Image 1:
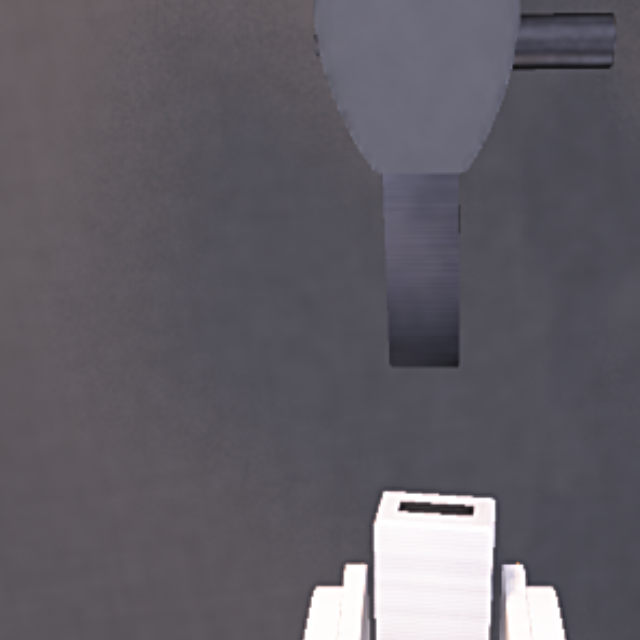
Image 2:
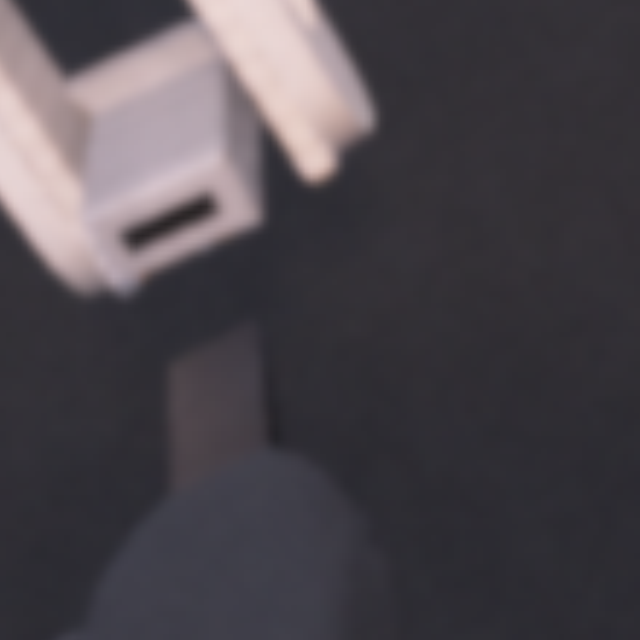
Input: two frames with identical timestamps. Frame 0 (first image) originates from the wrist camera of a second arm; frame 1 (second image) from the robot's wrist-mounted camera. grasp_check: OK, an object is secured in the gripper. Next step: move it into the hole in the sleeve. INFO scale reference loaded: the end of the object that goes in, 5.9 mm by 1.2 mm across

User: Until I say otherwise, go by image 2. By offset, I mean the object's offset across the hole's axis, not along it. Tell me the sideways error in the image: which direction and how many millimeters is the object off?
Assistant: Right, 3 mm
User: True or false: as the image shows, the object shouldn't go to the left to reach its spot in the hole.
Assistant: False
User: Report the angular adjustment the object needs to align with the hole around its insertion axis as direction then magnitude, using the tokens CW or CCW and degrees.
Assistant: CW 3.9
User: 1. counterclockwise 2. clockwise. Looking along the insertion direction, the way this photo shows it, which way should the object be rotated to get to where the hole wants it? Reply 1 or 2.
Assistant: 2
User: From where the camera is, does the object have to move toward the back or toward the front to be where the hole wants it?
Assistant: front
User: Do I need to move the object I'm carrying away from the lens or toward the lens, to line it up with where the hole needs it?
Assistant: I need to move it toward the lens.
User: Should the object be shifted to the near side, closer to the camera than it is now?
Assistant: Yes
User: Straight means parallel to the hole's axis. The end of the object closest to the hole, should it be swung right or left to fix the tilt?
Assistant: It should be swung right.
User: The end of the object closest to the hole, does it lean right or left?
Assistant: It leans left.
